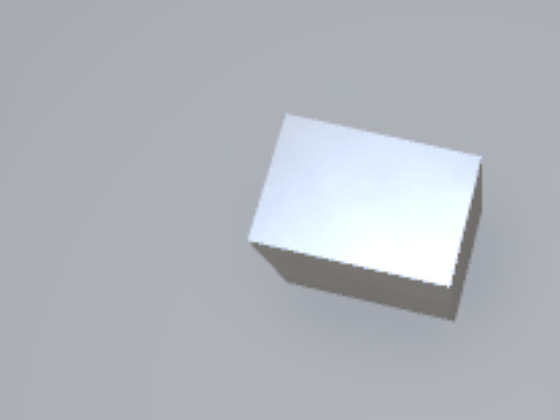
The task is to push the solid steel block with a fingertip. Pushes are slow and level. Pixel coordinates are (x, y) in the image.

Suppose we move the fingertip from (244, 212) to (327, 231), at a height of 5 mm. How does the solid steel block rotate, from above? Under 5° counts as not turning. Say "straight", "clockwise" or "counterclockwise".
straight
